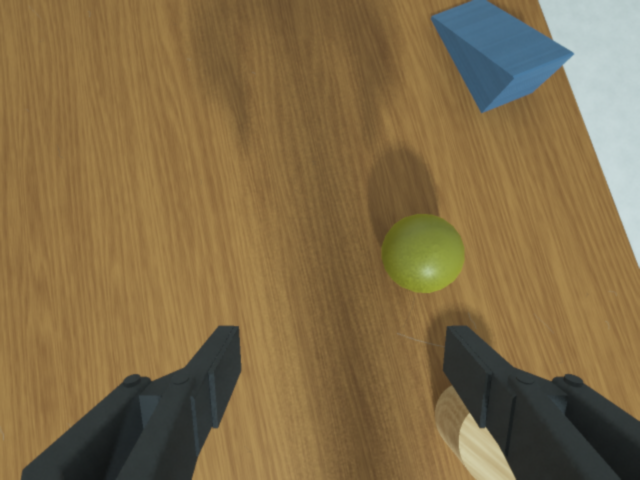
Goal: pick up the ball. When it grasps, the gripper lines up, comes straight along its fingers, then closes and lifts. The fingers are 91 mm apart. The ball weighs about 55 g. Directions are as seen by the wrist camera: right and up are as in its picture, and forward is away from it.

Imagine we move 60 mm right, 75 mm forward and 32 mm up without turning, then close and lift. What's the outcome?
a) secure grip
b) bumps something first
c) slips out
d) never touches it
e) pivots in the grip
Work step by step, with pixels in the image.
Open fingertips: [355, 263] and [486, 263]
Their height above the table: 33 mm
Way in: clear.
The fingers overlap it by 21 mm from their tips.
Width at the pads: 53 mm
Once gripped, the pads press on it about 10° from head-on.
Weight: about 55 g
Center of mass: [421, 253]
The pads can hold that.
Answer: a

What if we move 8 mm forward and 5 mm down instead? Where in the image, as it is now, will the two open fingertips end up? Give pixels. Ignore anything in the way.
[245, 353] and [437, 353]

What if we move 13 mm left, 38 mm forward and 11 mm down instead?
[236, 342] and [394, 342]

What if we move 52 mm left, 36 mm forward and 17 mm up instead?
[166, 295] and [327, 295]

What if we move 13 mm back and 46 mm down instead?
[232, 473] and [457, 473]

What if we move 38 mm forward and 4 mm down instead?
[257, 331] and [417, 331]

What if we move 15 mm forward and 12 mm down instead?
[248, 362] and [431, 362]

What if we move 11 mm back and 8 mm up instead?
[234, 339] and [454, 338]
